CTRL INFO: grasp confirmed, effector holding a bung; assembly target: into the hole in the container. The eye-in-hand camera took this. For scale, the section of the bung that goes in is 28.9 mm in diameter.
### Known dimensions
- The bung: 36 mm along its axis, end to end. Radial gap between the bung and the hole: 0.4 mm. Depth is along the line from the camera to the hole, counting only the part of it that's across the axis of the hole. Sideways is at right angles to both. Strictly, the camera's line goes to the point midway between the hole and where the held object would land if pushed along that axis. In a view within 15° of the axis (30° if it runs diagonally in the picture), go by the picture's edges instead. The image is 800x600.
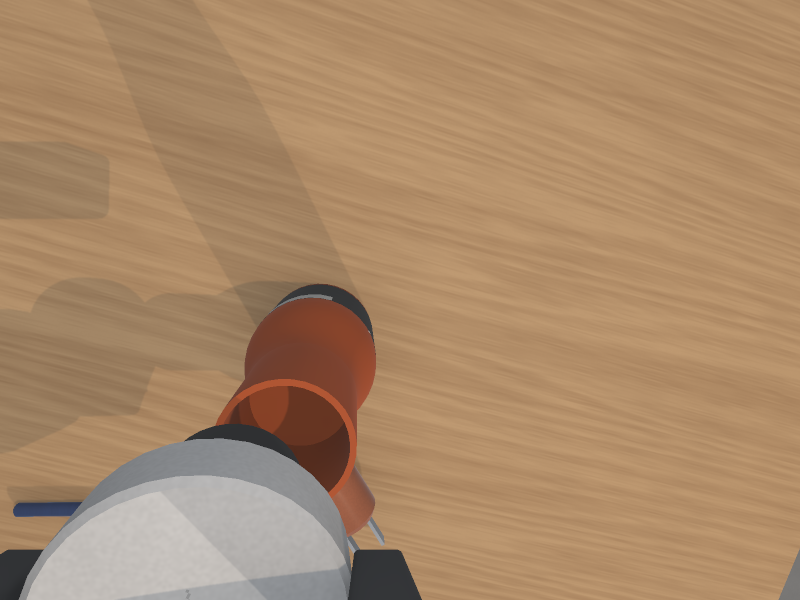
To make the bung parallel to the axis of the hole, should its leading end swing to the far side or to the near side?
near side
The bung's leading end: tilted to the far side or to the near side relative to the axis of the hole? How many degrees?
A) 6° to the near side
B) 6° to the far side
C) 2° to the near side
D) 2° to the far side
D
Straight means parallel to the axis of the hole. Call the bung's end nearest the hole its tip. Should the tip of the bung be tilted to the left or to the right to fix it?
The tip should be tilted to the right.
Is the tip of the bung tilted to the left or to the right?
The tip is tilted to the left.
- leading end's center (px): (232, 491)
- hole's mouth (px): (284, 448)
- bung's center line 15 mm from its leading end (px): (219, 536)
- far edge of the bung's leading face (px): (208, 554)
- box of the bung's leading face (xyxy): [157, 423, 303, 556]
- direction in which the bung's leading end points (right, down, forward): [-0.17, -0.14, 0.98]
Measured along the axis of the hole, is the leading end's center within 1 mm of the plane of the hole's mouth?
no
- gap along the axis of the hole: 20.6 mm
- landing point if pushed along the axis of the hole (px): (253, 445)
